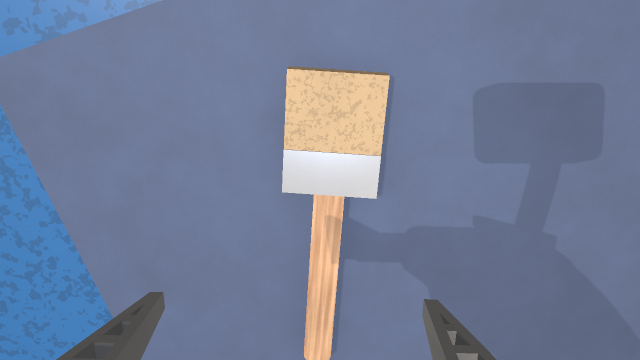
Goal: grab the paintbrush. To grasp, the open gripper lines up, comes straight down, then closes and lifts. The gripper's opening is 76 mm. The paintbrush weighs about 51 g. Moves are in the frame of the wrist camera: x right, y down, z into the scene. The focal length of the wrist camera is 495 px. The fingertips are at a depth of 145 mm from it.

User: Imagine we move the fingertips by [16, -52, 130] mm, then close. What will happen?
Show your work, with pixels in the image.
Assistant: Open fingertips: [265, 149] and [402, 152]
Their height above the table: 18 mm
Way in: clear.
Between the pads: nothing. They close 5 mm short of it.
Answer: The fingers miss it, and close on air.

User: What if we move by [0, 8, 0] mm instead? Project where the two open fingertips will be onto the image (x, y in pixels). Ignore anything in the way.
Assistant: [164, 327] and [422, 334]

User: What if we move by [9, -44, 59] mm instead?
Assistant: [229, 158] and [413, 162]

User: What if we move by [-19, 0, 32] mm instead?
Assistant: [140, 278] and [351, 284]

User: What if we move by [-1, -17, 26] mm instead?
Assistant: [184, 234] and [404, 239]

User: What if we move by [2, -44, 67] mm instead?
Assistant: [218, 160] and [395, 164]

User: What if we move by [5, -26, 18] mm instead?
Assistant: [195, 208] and [425, 213]

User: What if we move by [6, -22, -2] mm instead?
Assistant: [181, 225] and [444, 232]
